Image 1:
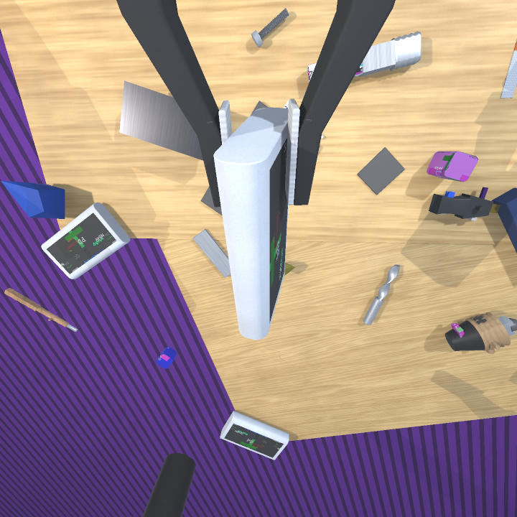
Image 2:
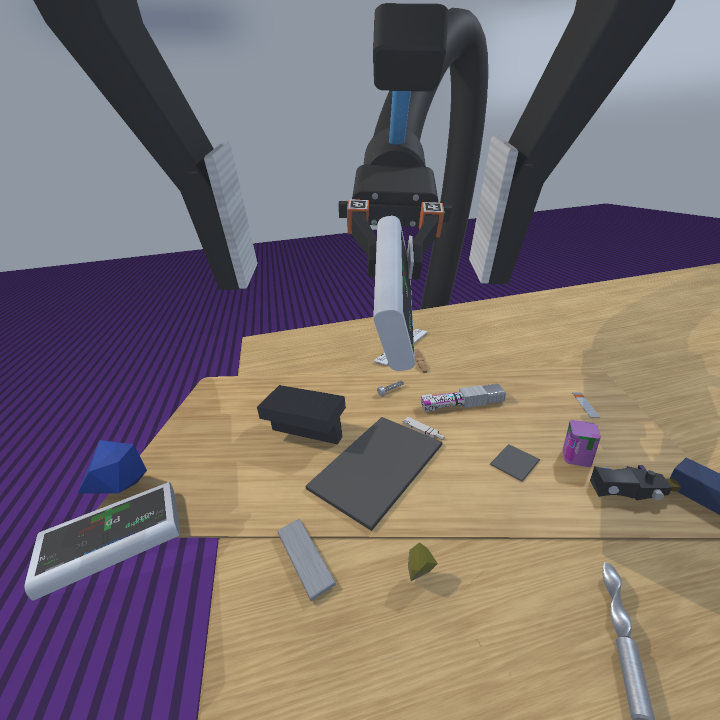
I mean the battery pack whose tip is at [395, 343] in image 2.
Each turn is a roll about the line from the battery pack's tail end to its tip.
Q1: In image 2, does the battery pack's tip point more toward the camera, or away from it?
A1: toward
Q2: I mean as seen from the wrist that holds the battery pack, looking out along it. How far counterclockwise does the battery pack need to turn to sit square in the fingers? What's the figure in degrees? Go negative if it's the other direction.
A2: +16
